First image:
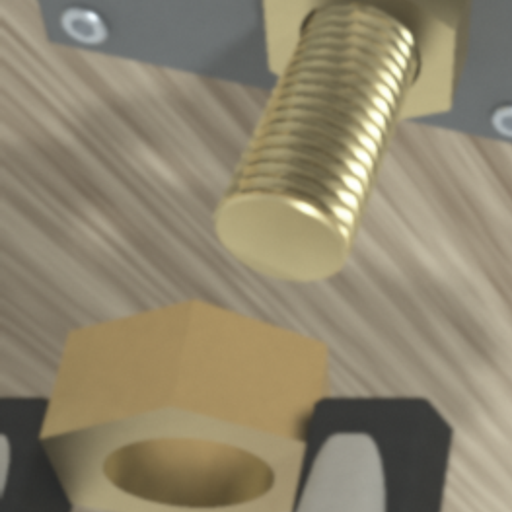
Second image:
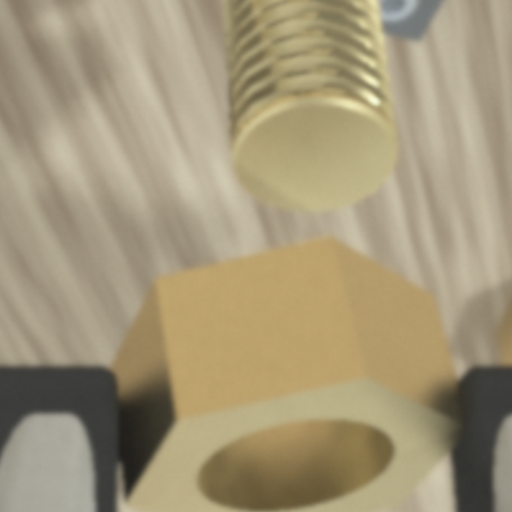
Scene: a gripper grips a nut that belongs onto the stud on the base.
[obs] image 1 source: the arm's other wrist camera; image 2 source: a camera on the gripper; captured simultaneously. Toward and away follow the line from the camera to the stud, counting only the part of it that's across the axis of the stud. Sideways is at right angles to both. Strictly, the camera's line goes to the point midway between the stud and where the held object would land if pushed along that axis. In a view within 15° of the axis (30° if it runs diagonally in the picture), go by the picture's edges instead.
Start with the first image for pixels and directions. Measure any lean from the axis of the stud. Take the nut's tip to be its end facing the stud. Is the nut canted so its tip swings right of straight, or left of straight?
Left

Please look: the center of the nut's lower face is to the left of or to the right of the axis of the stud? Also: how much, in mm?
Left, 1.1 mm

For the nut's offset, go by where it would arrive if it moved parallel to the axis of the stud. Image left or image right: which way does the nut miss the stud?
Image left

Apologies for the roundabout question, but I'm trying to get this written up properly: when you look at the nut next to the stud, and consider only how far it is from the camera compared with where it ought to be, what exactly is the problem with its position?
It's too far from the camera
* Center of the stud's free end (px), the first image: (280, 241)
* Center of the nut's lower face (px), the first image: (210, 370)
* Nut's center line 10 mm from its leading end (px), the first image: (191, 472)
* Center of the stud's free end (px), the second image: (314, 160)
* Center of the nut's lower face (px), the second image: (268, 329)
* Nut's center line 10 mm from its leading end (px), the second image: (295, 465)
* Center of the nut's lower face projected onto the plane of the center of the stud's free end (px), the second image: (261, 192)
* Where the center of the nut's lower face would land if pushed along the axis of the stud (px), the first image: (255, 266)

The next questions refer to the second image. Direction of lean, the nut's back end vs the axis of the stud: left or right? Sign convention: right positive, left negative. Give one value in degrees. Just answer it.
7

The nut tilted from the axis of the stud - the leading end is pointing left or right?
Left
